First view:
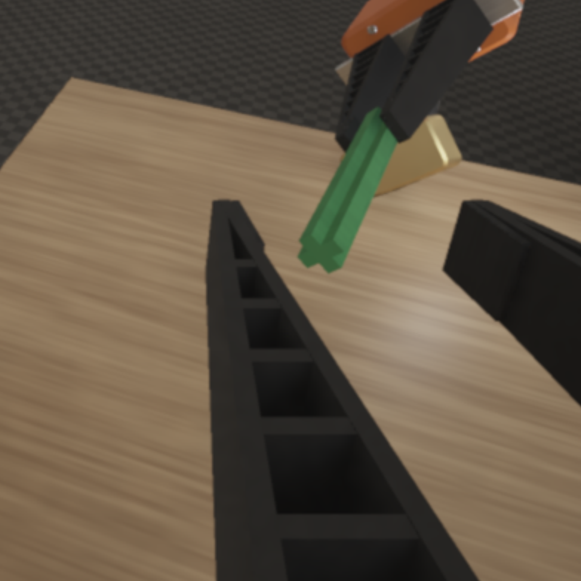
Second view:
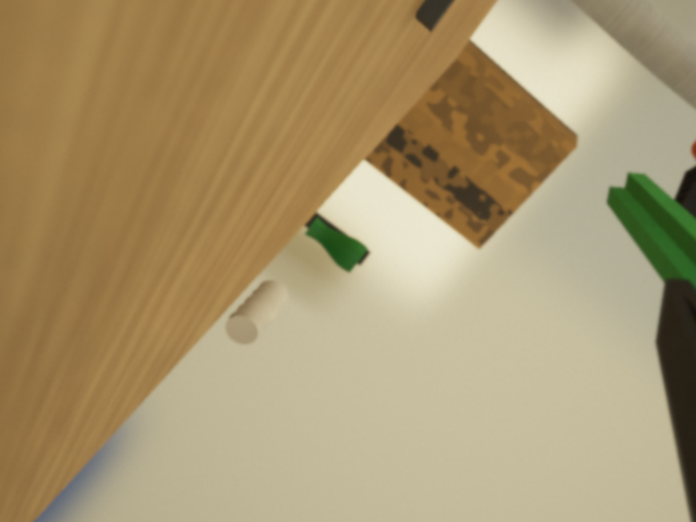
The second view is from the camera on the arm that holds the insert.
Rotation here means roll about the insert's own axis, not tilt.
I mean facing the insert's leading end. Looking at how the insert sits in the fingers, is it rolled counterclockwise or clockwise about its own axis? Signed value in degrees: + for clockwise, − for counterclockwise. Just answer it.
-5
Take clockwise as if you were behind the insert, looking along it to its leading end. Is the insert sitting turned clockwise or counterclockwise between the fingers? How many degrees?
5° clockwise
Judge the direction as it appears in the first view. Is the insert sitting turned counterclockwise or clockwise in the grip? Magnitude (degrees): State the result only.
5° counterclockwise
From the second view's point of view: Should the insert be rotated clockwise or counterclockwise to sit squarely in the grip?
counterclockwise
